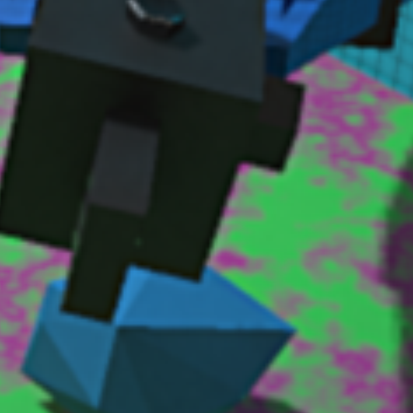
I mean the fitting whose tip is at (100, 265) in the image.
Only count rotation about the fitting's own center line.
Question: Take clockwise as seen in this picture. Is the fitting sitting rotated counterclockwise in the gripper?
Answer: no
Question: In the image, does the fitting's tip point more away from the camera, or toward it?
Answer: toward
